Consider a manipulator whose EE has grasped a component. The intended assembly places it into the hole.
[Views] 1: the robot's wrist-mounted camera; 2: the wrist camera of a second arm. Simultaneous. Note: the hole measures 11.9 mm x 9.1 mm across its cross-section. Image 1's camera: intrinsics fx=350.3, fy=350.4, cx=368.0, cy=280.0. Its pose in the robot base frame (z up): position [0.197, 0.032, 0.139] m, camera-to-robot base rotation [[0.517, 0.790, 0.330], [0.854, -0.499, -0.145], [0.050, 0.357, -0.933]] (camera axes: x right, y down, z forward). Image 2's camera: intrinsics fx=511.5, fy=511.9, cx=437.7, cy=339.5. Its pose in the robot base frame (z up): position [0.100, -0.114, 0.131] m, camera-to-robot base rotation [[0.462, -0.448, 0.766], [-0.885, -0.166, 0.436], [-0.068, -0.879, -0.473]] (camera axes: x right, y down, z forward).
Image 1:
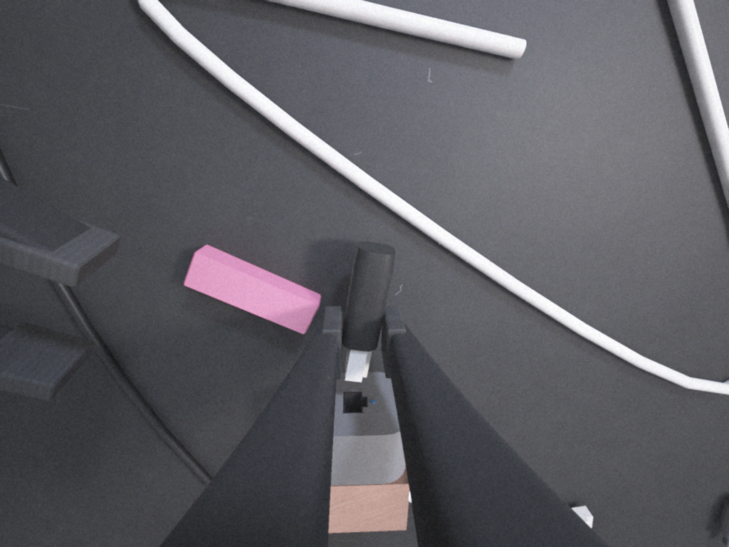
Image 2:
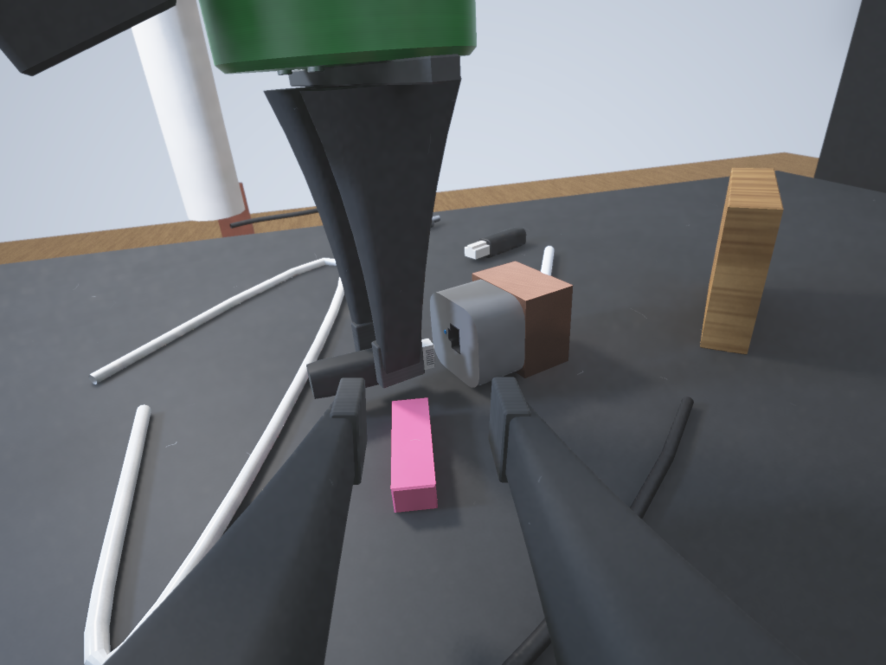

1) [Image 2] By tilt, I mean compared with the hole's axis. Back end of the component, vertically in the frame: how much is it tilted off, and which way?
5°, up

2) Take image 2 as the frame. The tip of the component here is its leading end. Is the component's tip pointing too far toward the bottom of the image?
Yes

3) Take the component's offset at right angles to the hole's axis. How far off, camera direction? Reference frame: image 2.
2 mm too far from the camera.

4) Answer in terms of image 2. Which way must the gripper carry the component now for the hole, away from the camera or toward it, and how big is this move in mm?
Toward the camera, 2 mm.

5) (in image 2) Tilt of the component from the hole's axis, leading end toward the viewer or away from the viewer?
Toward

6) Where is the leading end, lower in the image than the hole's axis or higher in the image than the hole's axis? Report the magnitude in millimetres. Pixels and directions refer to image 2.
Lower, 3 mm

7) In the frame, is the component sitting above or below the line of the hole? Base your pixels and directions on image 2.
Below
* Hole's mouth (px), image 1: (352, 402)
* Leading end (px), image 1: (353, 372)
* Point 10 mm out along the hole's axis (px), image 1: (352, 382)
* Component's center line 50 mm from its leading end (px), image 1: (374, 258)
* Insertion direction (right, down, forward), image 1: [-0.02, 0.93, 0.36]
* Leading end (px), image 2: (432, 352)
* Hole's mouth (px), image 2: (455, 338)
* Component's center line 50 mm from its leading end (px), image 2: (320, 379)
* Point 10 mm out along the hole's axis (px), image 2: (436, 345)
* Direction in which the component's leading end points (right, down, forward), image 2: [0.93, -0.21, 0.30]
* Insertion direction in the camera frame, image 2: [0.86, -0.29, 0.42]
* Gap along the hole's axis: 12 mm
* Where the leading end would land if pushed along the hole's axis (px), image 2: (455, 344)
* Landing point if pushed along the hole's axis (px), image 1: (352, 397)
